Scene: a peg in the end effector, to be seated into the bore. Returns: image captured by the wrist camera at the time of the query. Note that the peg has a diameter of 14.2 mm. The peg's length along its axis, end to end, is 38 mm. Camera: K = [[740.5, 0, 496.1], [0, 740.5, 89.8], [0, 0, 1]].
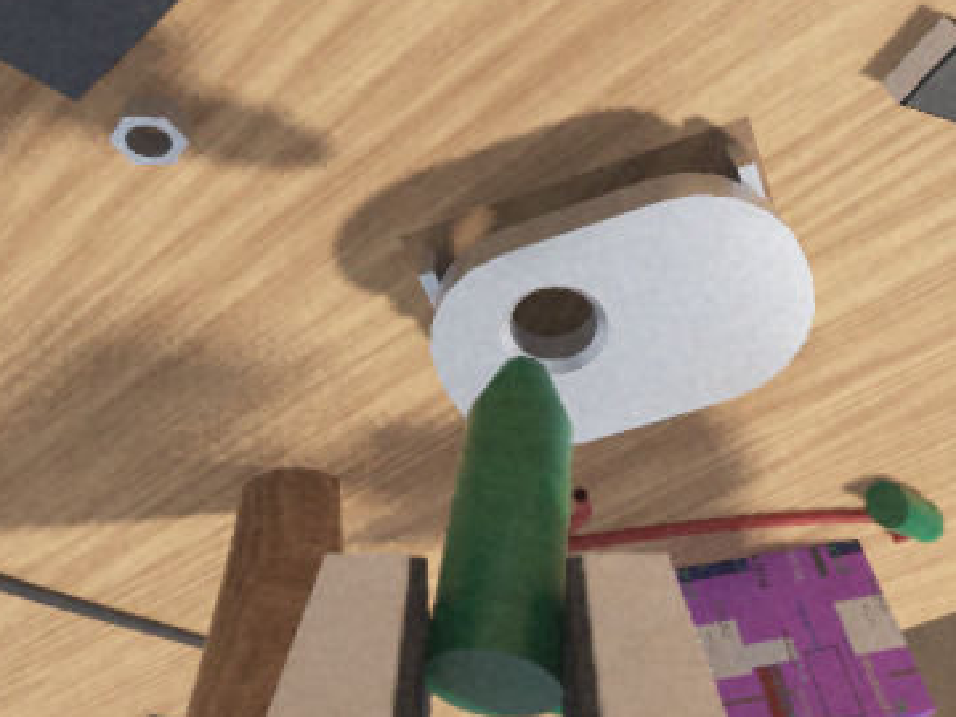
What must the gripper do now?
Tilt the peg's rear end 8 degrees right and 8 degrees towards the camera, pivoting on its leading end. Move the peg 5 mm right and 8 mm away from the camera. Then push it straight in.

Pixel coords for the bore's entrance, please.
[554, 330]

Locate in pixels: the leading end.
[524, 373]

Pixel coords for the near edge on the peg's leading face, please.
[522, 356]

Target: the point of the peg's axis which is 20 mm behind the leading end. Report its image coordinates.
[510, 509]

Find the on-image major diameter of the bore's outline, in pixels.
89

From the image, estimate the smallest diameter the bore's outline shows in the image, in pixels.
73

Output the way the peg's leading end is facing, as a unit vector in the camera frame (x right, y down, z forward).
[0.12, -0.49, 0.86]

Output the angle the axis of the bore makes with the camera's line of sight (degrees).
39

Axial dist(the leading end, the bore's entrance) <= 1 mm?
no

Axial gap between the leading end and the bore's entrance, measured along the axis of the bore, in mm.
19 mm

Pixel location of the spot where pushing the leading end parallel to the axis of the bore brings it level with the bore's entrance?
[520, 294]

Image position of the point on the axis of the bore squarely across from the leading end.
[563, 413]

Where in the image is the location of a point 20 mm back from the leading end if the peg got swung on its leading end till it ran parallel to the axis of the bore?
[530, 493]

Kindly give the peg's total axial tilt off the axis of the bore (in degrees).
11
